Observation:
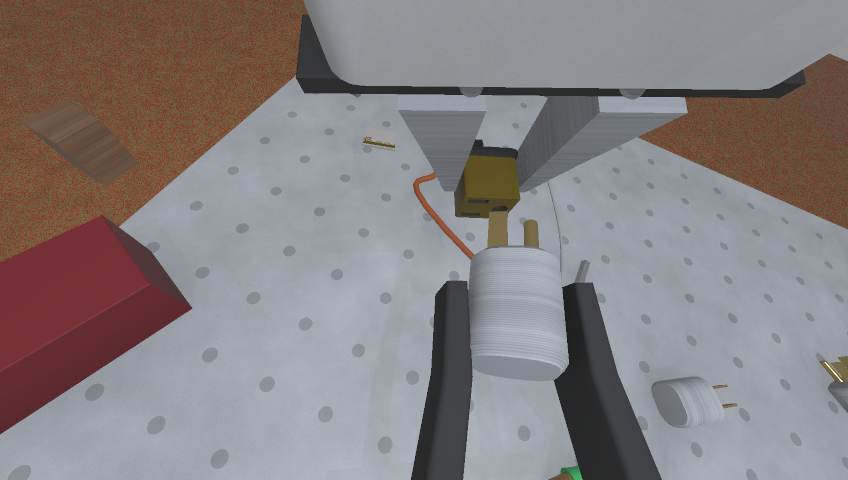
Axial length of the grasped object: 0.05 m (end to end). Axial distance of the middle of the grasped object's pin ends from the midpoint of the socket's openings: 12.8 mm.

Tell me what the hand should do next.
Tilt the grasped object's tail end 6° to the right and 15° away from the viewer, pivoting on its tip. Roll it 20° clockwise, as seen from its tail end. Shift the grasped object 10 mm to the left and 13 mm away from the viewer. Then push it straight in.
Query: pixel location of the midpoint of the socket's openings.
(486, 208)
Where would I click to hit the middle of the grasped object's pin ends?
(513, 222)
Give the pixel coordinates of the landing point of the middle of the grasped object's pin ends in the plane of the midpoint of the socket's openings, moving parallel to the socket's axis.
(509, 191)
